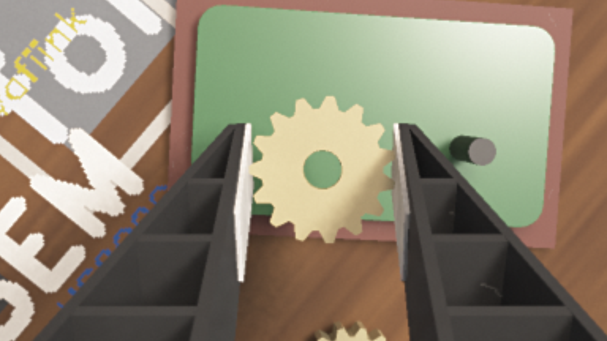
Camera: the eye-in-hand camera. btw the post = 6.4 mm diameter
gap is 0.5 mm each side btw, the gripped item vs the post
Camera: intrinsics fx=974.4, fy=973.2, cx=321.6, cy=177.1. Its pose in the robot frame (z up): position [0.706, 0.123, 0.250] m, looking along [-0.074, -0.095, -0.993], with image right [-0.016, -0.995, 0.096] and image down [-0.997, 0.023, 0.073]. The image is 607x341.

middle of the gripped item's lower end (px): (322, 169)
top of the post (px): (482, 151)
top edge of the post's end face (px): (482, 137)
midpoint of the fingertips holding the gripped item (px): (322, 156)
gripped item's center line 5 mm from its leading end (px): (322, 169)
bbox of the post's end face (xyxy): [468, 137, 496, 165]
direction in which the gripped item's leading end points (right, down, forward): [0.00, -0.02, 1.00]
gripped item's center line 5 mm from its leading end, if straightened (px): (325, 171)
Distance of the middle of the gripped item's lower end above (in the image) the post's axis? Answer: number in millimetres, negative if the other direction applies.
-1.9
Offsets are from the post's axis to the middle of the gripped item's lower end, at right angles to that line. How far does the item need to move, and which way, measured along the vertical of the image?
1.9 mm toward the top
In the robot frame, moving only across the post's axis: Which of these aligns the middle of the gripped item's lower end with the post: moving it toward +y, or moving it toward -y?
-y
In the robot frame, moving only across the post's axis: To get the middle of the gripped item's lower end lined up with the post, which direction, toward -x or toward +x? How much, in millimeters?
1.3 mm +x
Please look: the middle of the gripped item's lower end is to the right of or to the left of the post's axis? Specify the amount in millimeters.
40.0 mm left
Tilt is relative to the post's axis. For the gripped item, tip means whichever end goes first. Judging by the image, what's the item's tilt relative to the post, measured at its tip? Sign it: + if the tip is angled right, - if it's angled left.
6°
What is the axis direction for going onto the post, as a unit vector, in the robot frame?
[0.00, 0.00, -1.00]
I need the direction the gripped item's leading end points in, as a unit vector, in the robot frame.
[-0.06, -0.10, -0.99]
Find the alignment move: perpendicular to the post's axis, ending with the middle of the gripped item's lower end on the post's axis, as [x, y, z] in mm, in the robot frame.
[1.3, -40.0, 0.0]
